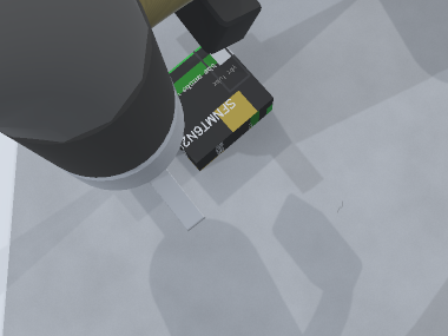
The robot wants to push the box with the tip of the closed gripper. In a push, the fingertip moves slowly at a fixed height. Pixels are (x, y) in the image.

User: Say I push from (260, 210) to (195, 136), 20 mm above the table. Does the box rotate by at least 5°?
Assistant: Yes
